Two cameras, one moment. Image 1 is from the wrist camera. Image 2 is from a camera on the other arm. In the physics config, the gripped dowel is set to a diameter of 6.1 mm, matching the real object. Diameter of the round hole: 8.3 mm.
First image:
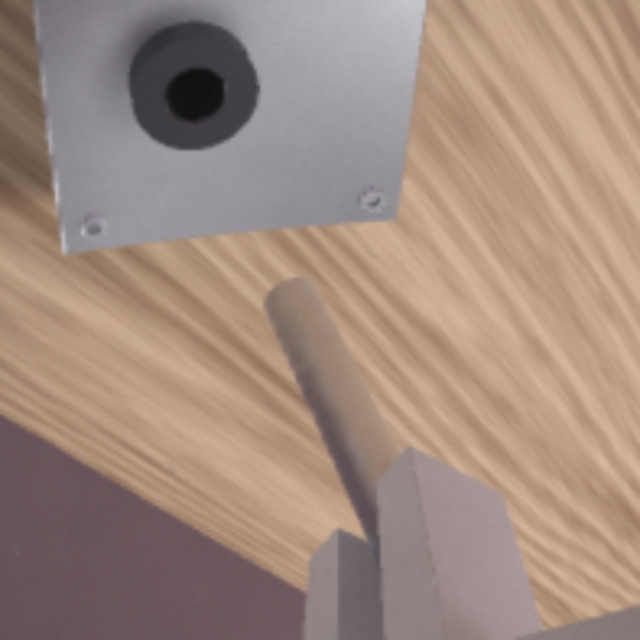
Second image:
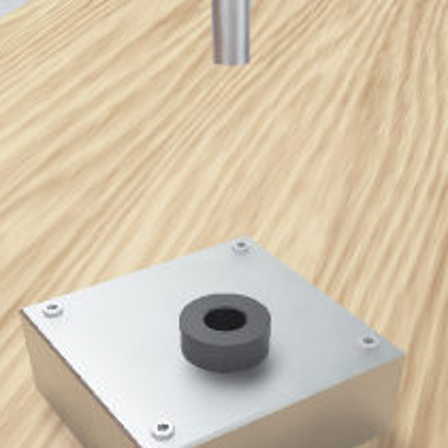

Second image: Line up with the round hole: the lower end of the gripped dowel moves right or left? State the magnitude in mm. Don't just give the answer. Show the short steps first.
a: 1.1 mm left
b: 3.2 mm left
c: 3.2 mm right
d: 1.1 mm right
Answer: Tip at [231, 61], round hole at [225, 318]
Gap along the axis ≈ 43.5 mm
Pushed straight in, it lands at [230, 300]
Its miss has a component of 5.7 px right
Scale that way ≈ 5.09 px/mm
Offset = 5.7 / 5.09 = 1.1 mm
So: a

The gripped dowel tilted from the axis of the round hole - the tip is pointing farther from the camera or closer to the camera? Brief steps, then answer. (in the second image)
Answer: If it were straight, the gripped dowel would be seen about 72° from end-on
It's seen about 79° from end-on
Its tail end leans 79 - 72 = 7° farther from the camera, so its tip points closer to the camera
So: closer

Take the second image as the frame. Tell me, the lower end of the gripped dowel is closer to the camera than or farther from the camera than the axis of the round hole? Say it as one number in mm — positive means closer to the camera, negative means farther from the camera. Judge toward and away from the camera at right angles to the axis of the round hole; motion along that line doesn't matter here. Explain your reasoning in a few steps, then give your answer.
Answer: The second image: tip at [231, 61], round hole at [225, 318]
The first image: tip at [291, 300], round hole at [195, 95]
Let g be the gap along the axis, d the offset away from the second image's camera, and s the offset to the right in the second image
s ≈ 1.1 mm
In the second image it looks 39.6 mm out along the axis: 0.83 g + 0.55 d = 39.6
In the first image it looks 3.3 mm across the axis (right is positive): 0.67 d - 0.74 s = 3.3
Solving: g = 43.6 mm, d = 6.1 mm
So: -6.1
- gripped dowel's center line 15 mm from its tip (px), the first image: [338, 398]
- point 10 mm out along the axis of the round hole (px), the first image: [205, 126]
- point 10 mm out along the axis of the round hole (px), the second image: [225, 271]
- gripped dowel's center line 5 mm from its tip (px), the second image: [231, 24]
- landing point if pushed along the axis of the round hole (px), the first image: [227, 119]

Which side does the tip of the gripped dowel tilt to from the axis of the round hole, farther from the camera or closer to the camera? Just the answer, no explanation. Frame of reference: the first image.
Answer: closer

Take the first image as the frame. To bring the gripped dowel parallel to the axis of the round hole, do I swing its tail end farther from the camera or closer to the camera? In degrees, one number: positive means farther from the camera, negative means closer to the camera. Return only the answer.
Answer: -5
